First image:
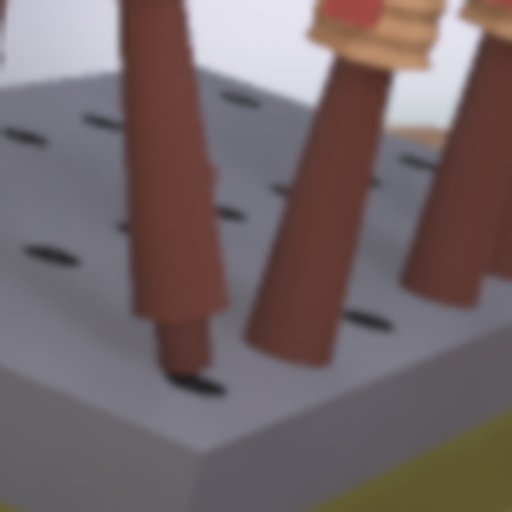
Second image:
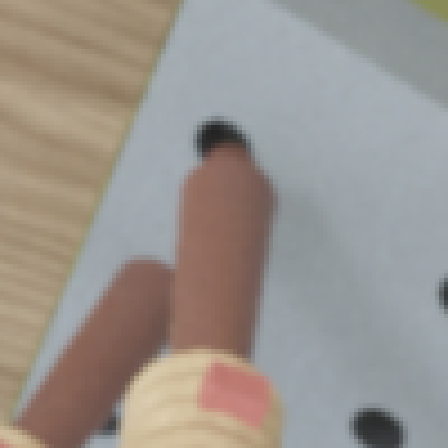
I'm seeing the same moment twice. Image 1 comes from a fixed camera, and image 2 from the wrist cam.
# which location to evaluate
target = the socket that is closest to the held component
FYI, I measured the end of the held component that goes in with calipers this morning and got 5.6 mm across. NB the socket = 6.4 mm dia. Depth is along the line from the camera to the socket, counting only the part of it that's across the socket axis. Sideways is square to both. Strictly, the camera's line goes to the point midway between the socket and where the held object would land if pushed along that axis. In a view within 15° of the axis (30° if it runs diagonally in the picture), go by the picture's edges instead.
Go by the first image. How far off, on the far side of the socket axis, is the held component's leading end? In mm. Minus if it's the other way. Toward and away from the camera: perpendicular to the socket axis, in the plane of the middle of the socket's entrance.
1

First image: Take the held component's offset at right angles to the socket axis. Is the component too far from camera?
Yes

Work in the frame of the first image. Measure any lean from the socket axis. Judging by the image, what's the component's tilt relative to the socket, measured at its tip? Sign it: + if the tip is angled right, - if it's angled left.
20°

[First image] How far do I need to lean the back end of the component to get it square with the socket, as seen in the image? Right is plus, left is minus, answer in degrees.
20°

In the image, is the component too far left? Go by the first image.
Yes
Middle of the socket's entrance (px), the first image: (195, 383)
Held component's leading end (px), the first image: (185, 367)
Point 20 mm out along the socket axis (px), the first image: (246, 193)
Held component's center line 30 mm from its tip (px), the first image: (158, 70)
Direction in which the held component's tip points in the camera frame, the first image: [0.10, 0.99, 0.11]
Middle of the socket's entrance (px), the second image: (223, 148)
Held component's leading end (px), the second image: (231, 167)
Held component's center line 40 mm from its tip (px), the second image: (204, 422)
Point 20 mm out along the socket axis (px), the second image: (140, 254)
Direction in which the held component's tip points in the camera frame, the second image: [0.06, -0.70, 0.71]
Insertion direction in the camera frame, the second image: [0.39, -0.65, 0.65]
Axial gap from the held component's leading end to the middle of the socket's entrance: 1 mm
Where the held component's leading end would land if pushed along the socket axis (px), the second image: (235, 162)
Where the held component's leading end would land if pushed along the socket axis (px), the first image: (183, 376)
